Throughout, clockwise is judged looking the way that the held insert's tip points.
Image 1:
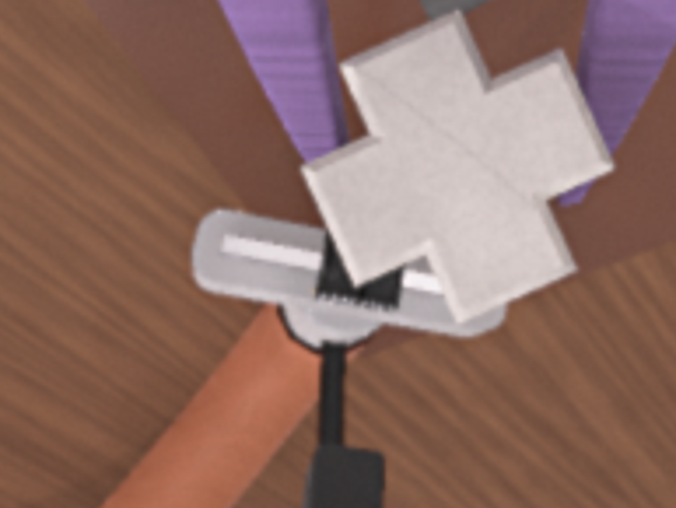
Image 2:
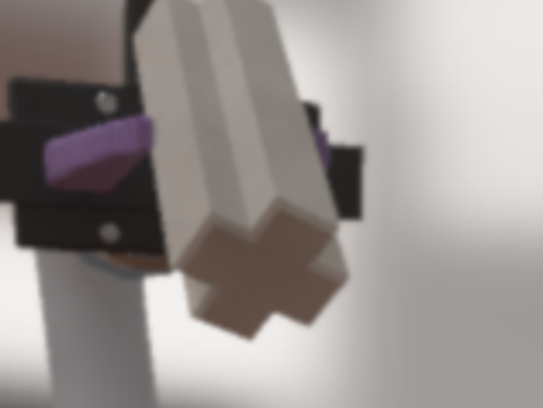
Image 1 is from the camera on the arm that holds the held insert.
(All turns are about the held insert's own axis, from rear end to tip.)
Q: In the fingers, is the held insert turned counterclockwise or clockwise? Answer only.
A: Counterclockwise
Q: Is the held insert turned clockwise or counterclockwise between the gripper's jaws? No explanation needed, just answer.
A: Counterclockwise
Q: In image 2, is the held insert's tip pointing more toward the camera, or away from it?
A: Toward
